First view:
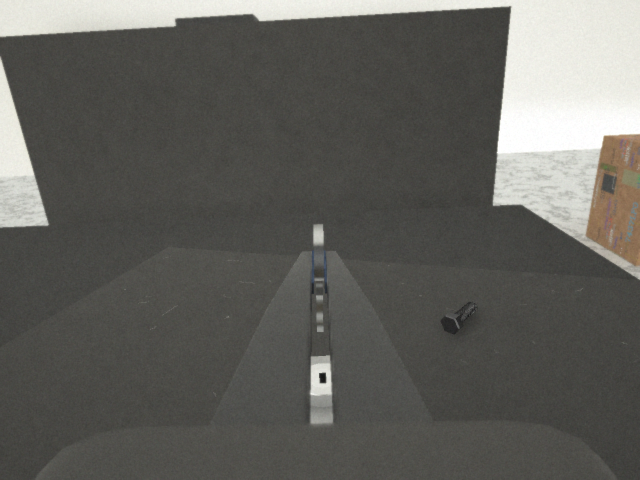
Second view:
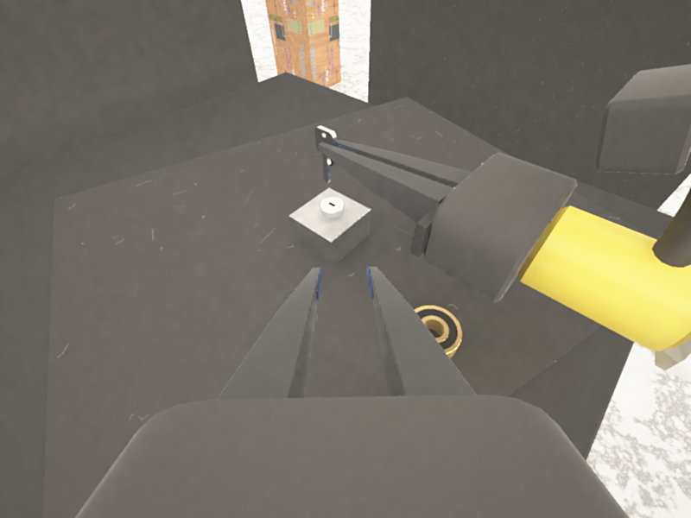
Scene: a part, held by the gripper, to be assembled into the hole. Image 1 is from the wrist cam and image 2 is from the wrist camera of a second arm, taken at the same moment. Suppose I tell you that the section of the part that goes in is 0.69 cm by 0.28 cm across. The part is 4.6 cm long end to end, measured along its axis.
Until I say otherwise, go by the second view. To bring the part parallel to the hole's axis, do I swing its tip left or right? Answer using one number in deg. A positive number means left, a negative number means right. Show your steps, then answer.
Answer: Tip at (327, 182)
30 mm back along its center line: (326, 149)
If it were straight, that would be at (325, 150)
The difference has a component of 0.9 px right
At about 1.28 px/mm, that's 0.9 / 1.28 = 0.7 mm
Its top leans asin(0.7 / 30) = 1° that way, so its tip points left
Final answer: -1
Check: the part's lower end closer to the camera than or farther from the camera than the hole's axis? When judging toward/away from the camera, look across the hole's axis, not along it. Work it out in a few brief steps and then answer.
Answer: The second view: tip at (327, 182), hole at (332, 204)
The first view: tip at (320, 330), hole at (322, 378)
Let g be the gap along the axis, d the offset away from the second view's camera, and s the offset to the right in the second view
s ≈ -2.2 mm
In the second view it looks 18.9 mm out along the axis: 0.78 g + 0.63 d = 18.9
In the first view it looks 0.1 mm across the axis (right is positive): 0.7 d + 0.71 s = 0.1
Solving: g = 22.3 mm, d = 2.4 mm
Final answer: farther
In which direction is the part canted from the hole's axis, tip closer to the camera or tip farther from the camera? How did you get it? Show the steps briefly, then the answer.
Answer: If it were straight, the part would be seen about 55° from end-on
It's seen about 56° from end-on
Its top leans 56 - 55 = 1° farther from the camera, so its tip points closer to the camera
Final answer: closer
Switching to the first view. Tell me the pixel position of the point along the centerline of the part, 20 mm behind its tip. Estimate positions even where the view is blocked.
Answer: (319, 288)
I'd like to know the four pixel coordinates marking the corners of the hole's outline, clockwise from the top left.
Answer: (318, 373), (325, 372), (326, 383), (319, 383)
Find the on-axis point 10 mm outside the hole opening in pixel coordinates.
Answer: (321, 359)
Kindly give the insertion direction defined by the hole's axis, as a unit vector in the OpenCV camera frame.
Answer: [0.05, 0.94, 0.35]
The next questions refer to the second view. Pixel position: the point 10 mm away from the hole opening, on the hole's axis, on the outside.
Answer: (331, 195)
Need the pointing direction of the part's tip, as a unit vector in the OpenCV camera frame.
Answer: [0.00, 0.68, 0.73]
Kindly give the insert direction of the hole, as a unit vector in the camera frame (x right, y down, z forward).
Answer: [0.02, 0.66, 0.75]
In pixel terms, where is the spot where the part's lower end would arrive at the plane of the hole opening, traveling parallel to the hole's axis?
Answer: (329, 203)
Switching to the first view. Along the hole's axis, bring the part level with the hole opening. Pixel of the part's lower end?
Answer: (322, 373)
